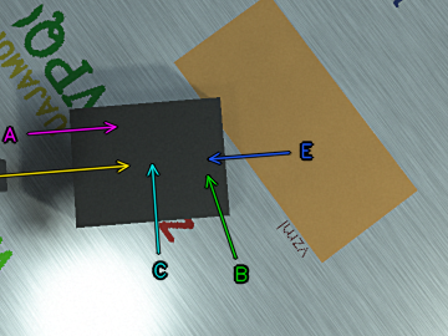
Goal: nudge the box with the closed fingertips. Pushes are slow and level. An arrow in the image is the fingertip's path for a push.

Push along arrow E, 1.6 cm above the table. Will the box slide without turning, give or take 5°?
Yes
